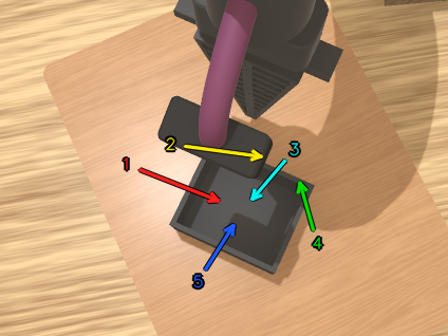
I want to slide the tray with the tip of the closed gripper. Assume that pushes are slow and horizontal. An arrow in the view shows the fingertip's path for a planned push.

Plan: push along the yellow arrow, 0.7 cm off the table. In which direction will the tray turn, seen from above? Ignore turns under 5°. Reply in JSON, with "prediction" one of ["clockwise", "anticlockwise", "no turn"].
{"prediction": "clockwise"}
